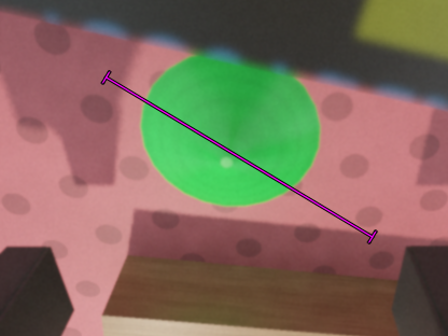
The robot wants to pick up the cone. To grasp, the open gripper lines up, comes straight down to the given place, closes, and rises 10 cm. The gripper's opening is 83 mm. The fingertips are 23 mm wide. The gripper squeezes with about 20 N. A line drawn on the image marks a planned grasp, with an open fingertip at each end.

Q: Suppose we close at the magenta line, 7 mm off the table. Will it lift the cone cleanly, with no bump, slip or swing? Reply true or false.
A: false
